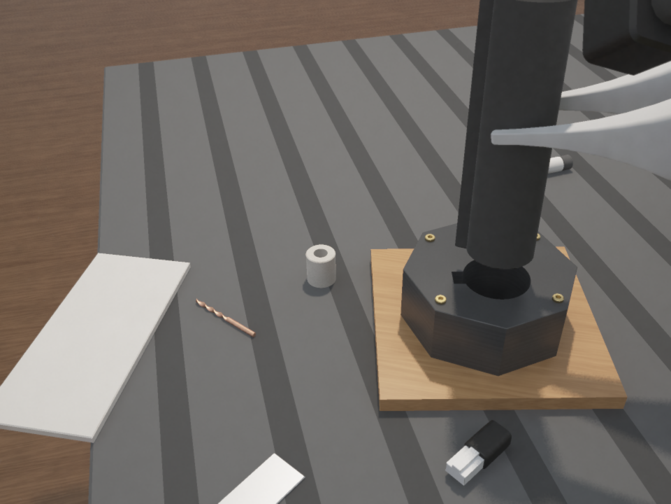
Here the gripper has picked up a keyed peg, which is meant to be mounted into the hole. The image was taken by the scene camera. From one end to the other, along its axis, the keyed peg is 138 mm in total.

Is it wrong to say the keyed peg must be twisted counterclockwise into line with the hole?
No
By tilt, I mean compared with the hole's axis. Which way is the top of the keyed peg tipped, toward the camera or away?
away
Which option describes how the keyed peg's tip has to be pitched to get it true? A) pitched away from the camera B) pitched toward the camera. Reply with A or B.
A
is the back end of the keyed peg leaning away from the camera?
yes
